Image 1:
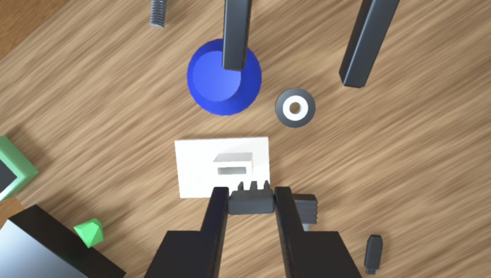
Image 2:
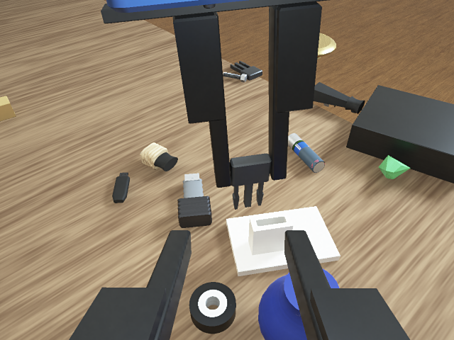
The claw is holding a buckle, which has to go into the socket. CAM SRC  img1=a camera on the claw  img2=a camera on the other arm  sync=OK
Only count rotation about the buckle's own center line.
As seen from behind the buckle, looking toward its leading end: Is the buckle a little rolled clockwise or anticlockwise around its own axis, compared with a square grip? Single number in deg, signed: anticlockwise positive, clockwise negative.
3.8
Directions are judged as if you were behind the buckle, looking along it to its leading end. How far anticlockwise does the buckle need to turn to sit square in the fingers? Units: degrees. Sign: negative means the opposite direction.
-3.8
